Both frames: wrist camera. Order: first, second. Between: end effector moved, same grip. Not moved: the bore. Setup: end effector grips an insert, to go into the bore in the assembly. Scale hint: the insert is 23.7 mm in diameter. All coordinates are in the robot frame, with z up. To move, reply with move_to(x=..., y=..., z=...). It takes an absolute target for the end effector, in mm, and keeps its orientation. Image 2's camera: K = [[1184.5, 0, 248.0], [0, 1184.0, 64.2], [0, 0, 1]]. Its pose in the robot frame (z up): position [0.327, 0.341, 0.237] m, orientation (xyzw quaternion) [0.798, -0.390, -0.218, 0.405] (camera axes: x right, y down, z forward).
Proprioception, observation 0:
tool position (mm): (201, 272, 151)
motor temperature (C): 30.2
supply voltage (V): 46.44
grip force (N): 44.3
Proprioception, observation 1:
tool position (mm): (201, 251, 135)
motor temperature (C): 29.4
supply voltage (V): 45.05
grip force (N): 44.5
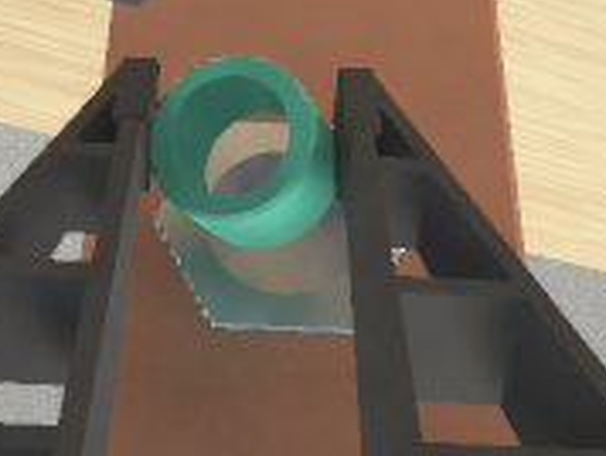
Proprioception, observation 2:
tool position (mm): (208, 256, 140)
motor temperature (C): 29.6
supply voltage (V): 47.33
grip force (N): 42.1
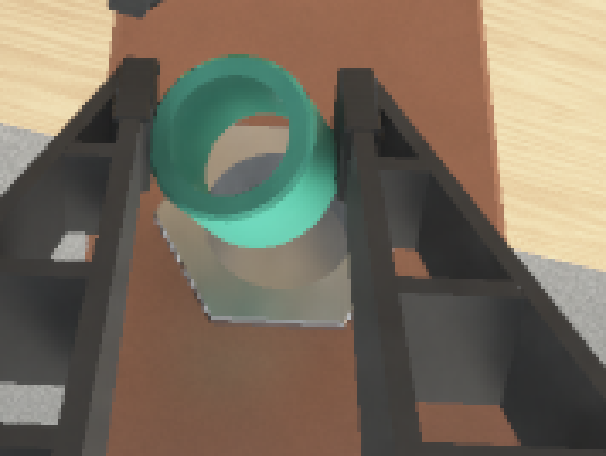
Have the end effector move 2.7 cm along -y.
move_to(x=208, y=229, z=140)
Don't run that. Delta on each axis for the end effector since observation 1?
(7, 5, 5)
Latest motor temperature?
29.6 C
